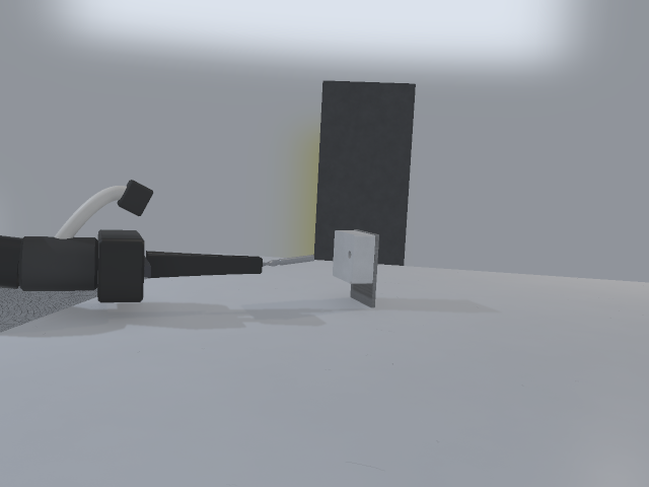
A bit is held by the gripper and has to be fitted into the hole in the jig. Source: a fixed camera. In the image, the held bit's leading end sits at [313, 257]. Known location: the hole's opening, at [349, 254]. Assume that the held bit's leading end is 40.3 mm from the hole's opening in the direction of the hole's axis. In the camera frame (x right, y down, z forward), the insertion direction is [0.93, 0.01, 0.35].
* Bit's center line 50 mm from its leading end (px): [268, 263]
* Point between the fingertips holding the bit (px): [261, 264]
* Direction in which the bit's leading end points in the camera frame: [0.94, -0.12, 0.33]
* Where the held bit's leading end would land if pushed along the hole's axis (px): [348, 258]
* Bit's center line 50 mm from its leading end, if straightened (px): [268, 257]
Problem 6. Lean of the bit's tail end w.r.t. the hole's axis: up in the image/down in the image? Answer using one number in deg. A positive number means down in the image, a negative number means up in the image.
7
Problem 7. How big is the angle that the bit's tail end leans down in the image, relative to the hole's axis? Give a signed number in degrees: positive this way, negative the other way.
7
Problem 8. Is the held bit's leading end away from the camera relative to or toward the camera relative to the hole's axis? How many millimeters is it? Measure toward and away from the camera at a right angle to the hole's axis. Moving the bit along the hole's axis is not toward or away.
Unclear from this view: somewhere between 4 mm toward and 9 mm away. A closer look or another angle would help.
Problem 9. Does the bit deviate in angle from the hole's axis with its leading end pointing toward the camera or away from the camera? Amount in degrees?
Toward, 1 deg
